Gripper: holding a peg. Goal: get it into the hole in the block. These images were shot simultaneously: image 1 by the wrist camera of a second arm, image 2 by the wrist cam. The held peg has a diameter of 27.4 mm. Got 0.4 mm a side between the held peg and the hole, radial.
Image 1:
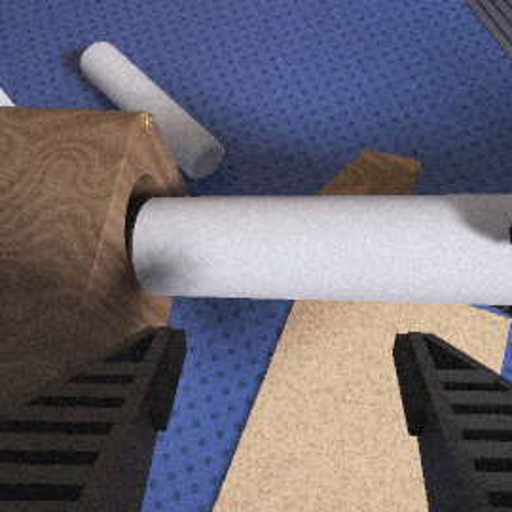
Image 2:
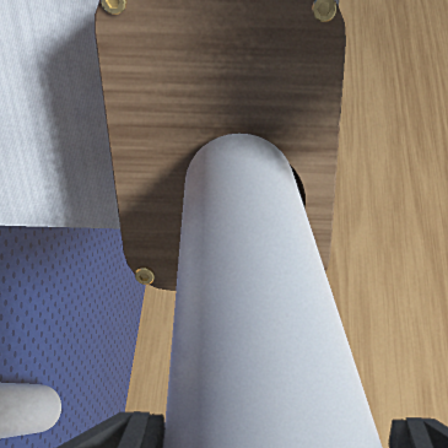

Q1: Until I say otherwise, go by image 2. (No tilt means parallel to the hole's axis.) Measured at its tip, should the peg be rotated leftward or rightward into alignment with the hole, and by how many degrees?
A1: Rightward, 7°
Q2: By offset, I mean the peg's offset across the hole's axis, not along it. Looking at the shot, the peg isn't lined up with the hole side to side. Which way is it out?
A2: Left
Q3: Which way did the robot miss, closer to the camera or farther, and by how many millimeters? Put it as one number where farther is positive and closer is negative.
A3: -4.5 mm
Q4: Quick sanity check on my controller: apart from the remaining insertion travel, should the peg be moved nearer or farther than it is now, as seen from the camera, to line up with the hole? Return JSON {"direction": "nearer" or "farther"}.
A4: {"direction": "farther"}
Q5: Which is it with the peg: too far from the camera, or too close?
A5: Too close to the camera, 4.5 mm.
